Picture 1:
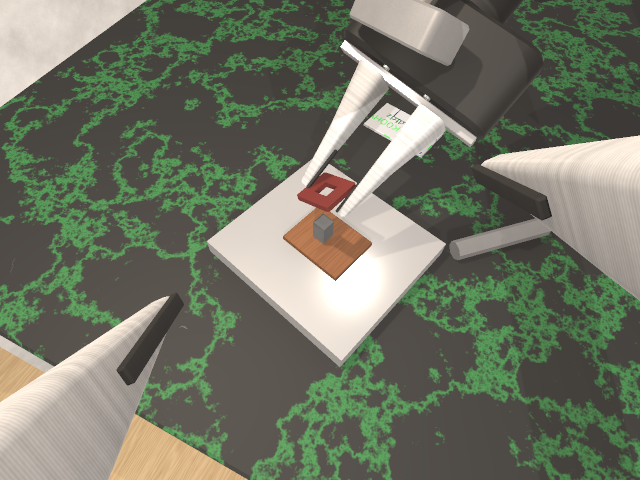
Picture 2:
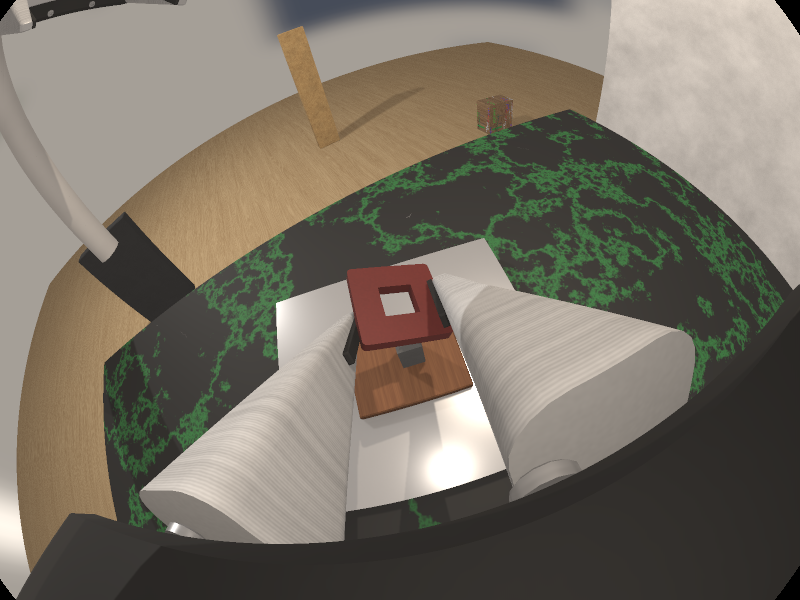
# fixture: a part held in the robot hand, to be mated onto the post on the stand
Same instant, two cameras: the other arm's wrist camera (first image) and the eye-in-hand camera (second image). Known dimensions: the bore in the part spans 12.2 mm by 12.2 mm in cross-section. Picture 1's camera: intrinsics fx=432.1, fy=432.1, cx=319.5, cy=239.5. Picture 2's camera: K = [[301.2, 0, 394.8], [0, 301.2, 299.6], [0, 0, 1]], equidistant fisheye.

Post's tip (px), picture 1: [323, 220]
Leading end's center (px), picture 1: [327, 193]
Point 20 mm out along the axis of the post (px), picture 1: [324, 204]
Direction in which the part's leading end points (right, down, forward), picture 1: [0.23, 0.71, 0.66]
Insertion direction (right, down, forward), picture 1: [-0.03, 0.55, 0.84]
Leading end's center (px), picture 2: [396, 306]
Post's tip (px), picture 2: [405, 336]
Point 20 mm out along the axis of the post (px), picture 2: [398, 315]
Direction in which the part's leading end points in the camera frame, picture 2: [-0.17, 0.60, 0.78]
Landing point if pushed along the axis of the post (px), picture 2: [407, 341]
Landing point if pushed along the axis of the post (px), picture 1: [325, 218]

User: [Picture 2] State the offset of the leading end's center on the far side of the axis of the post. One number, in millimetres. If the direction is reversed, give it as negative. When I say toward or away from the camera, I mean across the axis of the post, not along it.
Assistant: -2.5

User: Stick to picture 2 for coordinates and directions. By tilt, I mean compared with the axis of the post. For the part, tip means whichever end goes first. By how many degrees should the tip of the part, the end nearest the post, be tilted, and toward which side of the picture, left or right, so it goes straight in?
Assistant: 20° to the right

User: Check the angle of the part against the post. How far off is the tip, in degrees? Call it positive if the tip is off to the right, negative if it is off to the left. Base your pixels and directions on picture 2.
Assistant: -20°
